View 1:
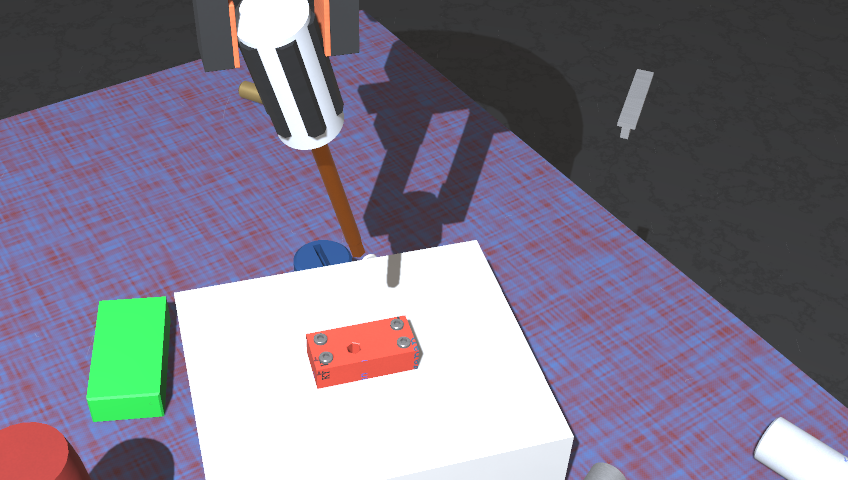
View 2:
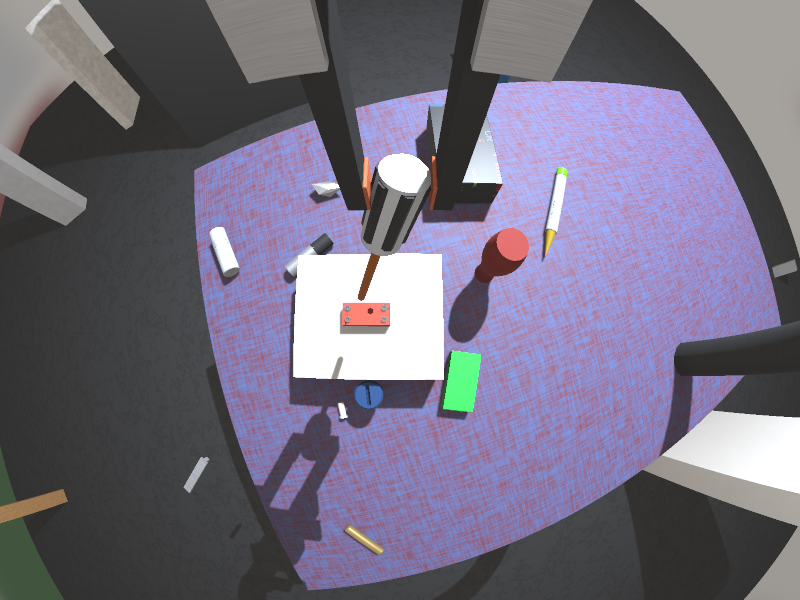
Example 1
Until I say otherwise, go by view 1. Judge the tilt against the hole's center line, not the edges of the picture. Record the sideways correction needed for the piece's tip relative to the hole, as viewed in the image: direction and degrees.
Left, 11°
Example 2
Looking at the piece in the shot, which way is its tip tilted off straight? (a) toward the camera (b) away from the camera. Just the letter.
b
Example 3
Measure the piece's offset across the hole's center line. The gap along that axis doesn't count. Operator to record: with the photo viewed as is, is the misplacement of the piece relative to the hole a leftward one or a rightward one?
Rightward
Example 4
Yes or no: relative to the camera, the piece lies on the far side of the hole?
No
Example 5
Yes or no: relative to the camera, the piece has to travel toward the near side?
No
